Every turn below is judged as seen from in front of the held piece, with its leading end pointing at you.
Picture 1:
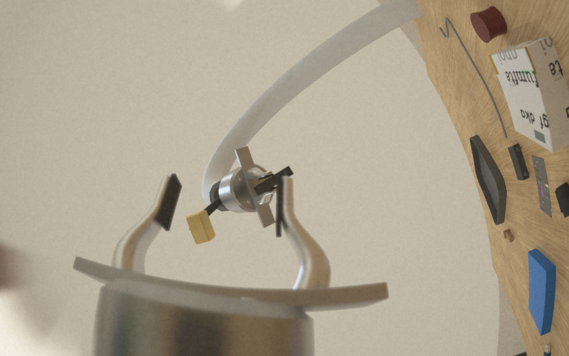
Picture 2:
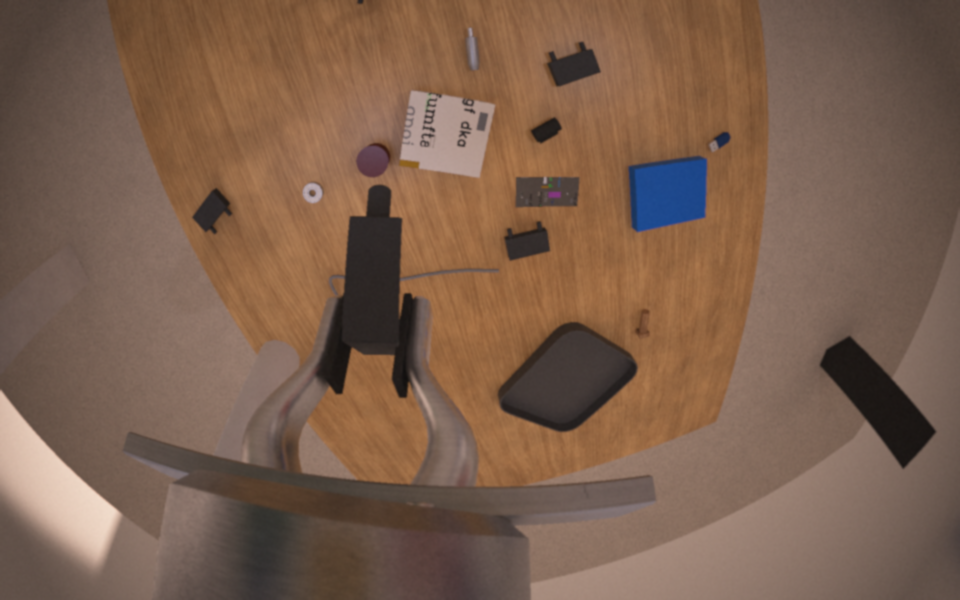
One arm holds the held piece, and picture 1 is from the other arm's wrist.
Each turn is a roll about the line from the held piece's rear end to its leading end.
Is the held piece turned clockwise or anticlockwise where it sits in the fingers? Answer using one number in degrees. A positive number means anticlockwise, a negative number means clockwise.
+11.8
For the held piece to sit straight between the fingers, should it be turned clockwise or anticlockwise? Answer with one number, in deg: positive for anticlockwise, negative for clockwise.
-11.8
